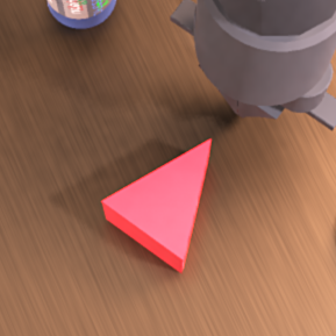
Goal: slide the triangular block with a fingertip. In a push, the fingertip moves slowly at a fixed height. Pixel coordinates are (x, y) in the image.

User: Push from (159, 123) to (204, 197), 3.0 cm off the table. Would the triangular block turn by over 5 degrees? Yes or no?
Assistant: Yes
